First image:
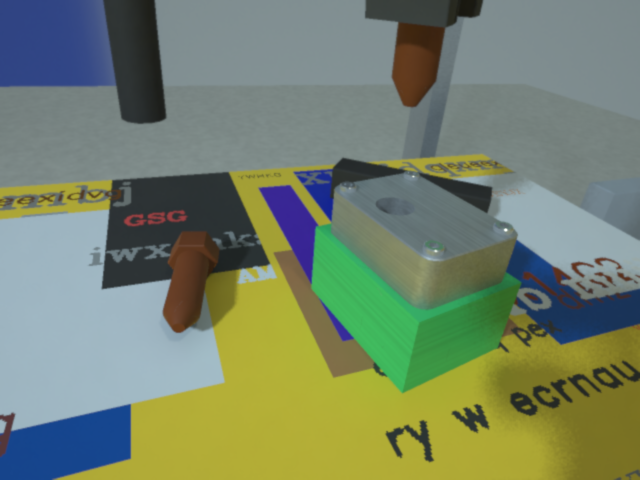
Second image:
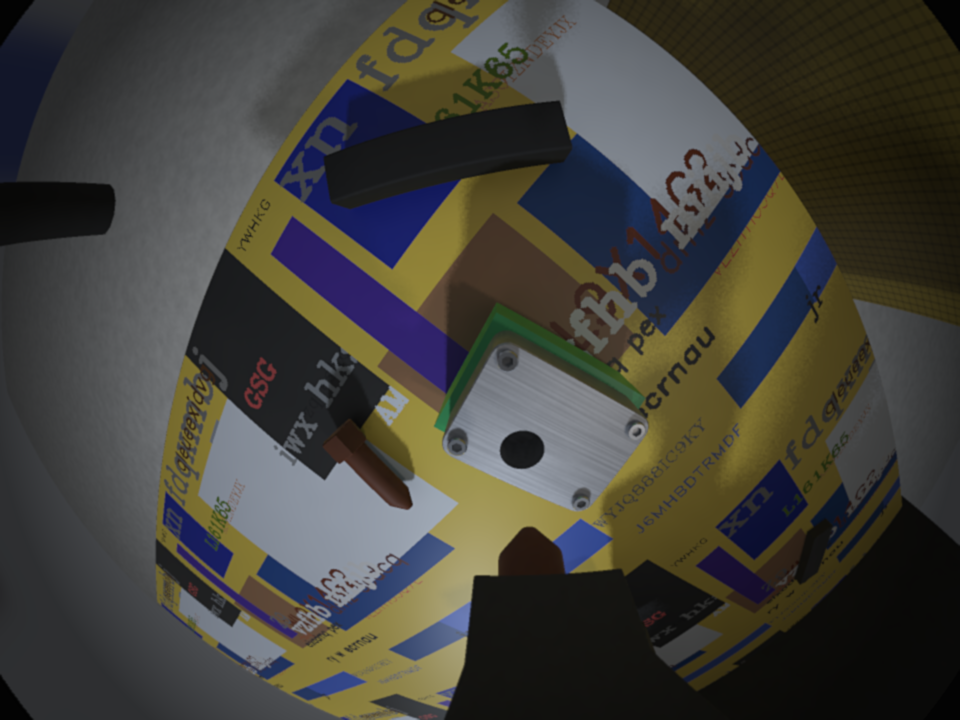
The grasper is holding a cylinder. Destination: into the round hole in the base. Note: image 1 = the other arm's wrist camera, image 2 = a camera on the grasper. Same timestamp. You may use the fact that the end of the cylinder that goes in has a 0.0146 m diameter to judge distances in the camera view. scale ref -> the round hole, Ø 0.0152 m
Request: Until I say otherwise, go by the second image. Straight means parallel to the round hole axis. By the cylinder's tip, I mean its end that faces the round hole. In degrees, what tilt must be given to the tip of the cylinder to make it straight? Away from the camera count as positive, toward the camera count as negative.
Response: +3°

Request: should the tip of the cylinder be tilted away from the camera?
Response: yes

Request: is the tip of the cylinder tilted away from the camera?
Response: no

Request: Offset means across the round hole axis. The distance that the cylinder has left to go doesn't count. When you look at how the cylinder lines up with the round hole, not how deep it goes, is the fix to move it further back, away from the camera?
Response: No
